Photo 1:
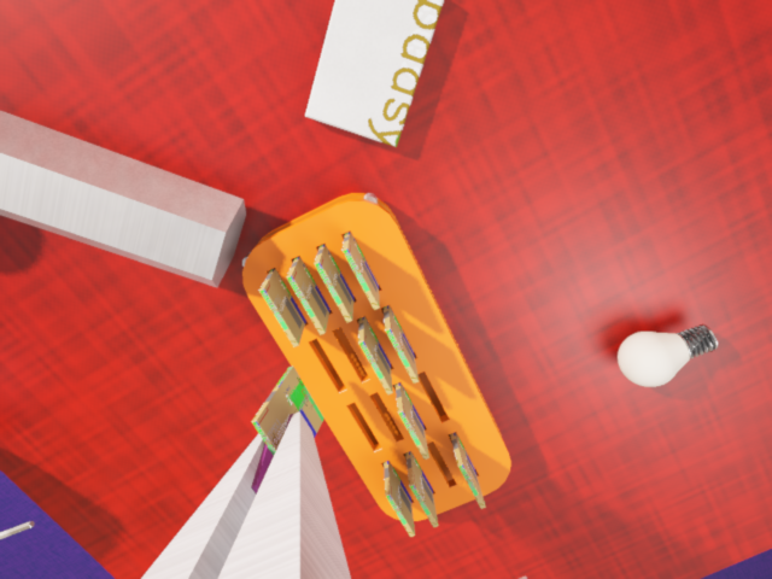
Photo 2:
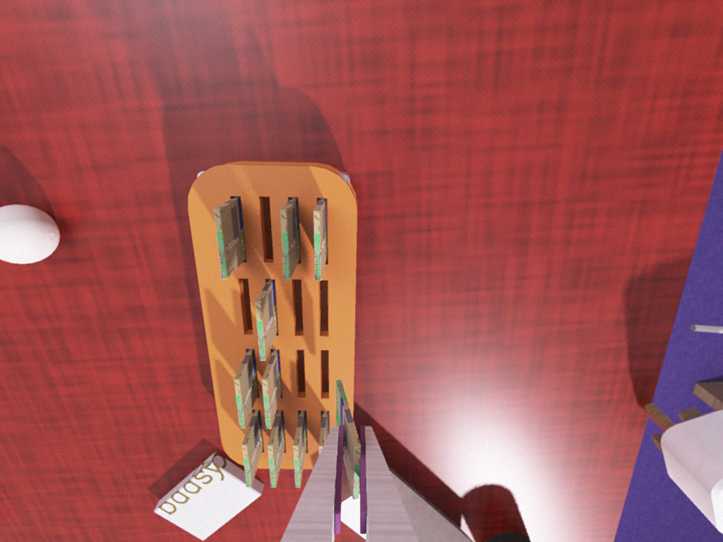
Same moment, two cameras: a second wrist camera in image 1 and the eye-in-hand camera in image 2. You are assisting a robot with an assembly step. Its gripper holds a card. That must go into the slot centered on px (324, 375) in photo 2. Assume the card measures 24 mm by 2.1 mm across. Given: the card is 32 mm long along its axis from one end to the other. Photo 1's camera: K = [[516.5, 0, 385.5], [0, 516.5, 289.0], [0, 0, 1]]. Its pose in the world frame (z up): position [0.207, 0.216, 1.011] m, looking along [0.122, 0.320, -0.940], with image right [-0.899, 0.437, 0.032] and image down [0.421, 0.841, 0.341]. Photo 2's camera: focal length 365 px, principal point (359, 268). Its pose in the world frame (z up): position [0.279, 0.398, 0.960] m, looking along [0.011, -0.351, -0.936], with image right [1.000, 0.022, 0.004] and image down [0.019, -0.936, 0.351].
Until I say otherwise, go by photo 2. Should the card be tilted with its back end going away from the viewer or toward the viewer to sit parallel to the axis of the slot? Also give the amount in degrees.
1 degree toward

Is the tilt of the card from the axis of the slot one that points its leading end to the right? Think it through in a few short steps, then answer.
Leading end at (338, 403)
30 mm back along its center line: (355, 469)
If it were straight, that would be at (333, 468)
The difference has a component of 21.8 px to the right
At about 3.08 px/mm, that's 21.8 / 3.08 = 7.1 mm
Its back end leans asin(7.1 / 30) = 14° that way, so its leading end points to the left
Answer: No

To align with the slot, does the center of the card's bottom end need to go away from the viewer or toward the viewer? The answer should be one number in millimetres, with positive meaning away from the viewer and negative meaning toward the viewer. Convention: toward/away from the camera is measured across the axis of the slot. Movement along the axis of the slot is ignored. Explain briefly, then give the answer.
Photo 2: leading end at (338, 403), slot at (324, 375)
Photo 1: leading end at (307, 392), slot at (328, 366)
Let g be the gap along the axis, d the offset away from photo 2's camera, and s the offset to the right in photo 2
s ≈ 6.9 mm
In photo 2 it looks 10.1 mm out along the axis: 0.6 g + 0.8 d - 0.03 s = 10.1
In photo 1 it looks 10.6 mm out along the axis: 0.48 g - 0.75 d + 0.45 s = 10.6
Solving: g = 16.5 mm, d = 0.5 mm
Answer: -0.5

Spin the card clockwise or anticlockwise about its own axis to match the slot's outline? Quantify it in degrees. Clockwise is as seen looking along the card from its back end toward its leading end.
0 degrees

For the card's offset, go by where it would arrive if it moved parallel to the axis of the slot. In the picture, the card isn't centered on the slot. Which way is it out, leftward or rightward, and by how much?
Rightward, 6.9 mm
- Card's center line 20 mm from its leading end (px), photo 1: (287, 426)
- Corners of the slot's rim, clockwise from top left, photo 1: (308, 342), (316, 338), (346, 389), (338, 392)
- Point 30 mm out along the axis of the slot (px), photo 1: (321, 408)
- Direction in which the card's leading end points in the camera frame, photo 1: [0.20, -0.39, 0.90]
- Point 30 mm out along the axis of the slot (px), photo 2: (317, 426)
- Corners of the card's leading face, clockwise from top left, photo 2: (335, 379), (341, 379), (340, 425), (335, 426)
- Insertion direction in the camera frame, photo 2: [0.00, -0.35, 0.94]
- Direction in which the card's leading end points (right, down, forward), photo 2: [-0.24, -0.38, 0.89]
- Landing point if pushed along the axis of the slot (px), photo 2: (340, 377)
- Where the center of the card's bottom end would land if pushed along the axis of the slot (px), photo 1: (311, 371)

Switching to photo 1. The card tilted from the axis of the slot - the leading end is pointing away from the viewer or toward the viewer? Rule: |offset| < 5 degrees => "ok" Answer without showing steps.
Toward

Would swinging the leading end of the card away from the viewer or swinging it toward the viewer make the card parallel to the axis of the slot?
Away
